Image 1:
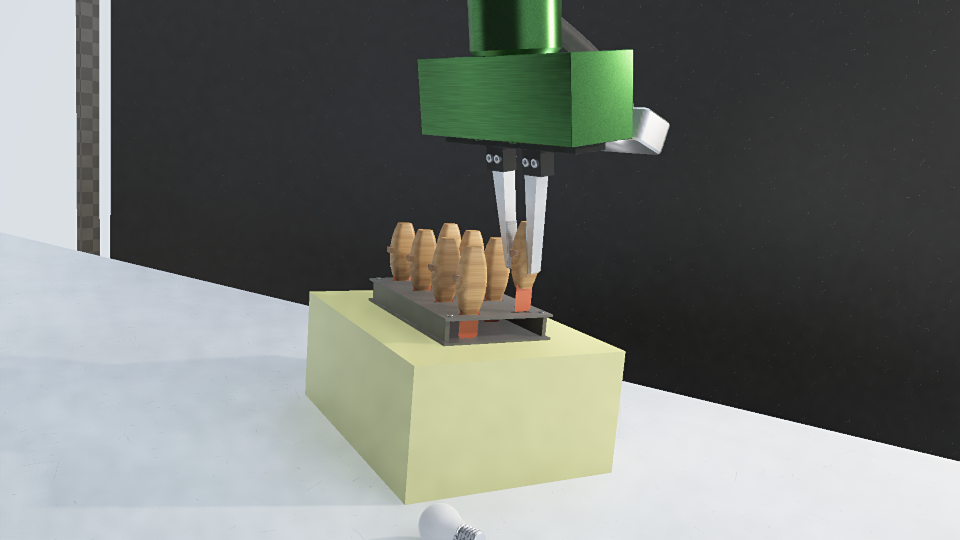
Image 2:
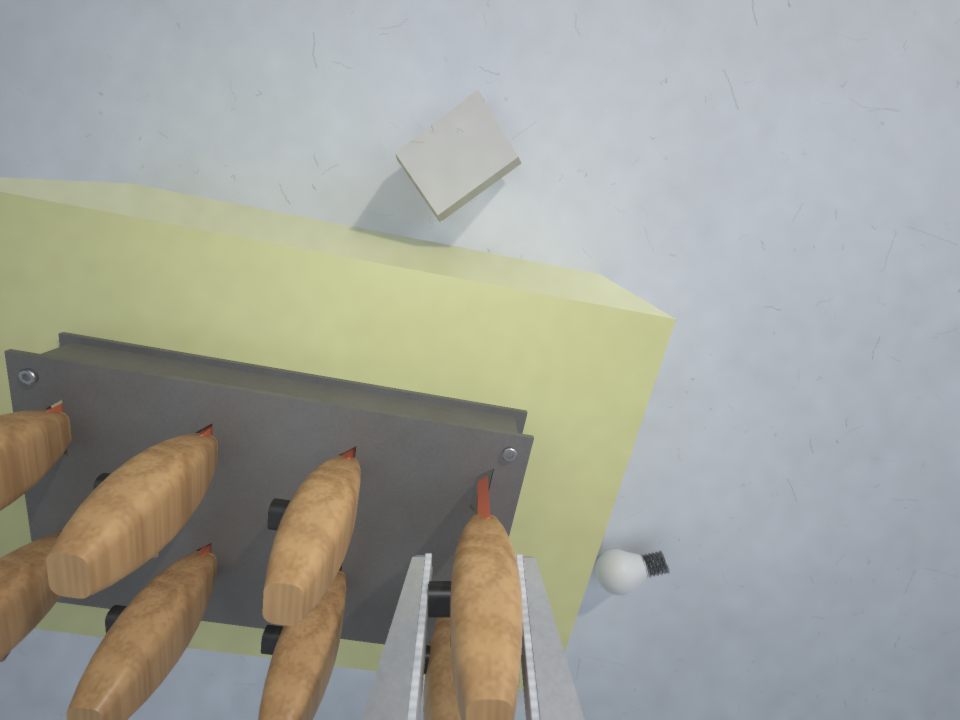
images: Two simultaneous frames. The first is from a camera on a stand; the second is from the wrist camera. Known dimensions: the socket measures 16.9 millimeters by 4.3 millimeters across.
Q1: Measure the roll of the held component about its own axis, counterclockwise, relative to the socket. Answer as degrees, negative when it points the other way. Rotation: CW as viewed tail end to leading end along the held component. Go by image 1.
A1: 9
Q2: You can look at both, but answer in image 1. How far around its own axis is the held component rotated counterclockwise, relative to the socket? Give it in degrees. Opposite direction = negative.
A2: 9
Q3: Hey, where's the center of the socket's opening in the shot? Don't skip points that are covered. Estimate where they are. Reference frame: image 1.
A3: (519, 311)
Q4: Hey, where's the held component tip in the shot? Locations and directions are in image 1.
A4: (520, 310)
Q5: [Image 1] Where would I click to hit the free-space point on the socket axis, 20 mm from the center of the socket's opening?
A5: (522, 282)
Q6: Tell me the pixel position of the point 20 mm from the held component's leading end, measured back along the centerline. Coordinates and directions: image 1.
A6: (523, 281)
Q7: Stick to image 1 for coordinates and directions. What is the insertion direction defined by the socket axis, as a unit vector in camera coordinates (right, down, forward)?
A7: [-0.08, 0.98, 0.17]
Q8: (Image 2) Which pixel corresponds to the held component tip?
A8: (482, 493)
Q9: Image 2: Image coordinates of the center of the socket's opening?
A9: (480, 493)
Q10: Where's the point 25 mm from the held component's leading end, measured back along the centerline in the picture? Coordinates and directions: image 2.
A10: (484, 559)
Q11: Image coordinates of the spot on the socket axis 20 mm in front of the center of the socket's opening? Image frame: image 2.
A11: (481, 543)
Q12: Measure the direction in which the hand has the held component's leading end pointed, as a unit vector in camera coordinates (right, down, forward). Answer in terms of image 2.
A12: [-0.01, -0.32, 0.95]
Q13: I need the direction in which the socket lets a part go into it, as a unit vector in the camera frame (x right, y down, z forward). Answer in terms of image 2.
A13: [-0.01, -0.32, 0.95]
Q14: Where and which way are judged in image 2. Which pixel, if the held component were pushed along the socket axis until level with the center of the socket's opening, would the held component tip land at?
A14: (482, 491)
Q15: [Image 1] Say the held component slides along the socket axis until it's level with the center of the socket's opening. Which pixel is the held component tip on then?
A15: (520, 311)
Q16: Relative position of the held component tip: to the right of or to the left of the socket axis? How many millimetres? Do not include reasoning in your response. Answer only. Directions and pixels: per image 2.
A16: right, 0.4 mm
